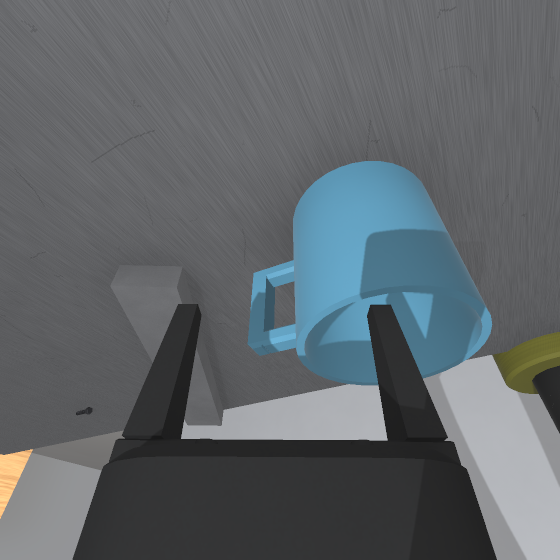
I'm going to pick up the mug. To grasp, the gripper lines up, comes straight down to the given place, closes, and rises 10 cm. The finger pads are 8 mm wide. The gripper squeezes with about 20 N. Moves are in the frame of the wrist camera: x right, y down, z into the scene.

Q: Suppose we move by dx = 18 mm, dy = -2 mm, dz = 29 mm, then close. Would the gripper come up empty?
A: No

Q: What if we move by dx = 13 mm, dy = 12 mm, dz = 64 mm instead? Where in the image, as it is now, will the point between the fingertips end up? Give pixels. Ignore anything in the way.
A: (305, 320)

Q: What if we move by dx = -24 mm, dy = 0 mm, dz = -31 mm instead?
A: (197, 319)

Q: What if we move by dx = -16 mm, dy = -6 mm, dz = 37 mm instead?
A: (249, 290)

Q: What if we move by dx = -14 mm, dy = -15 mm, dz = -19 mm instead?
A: (239, 267)
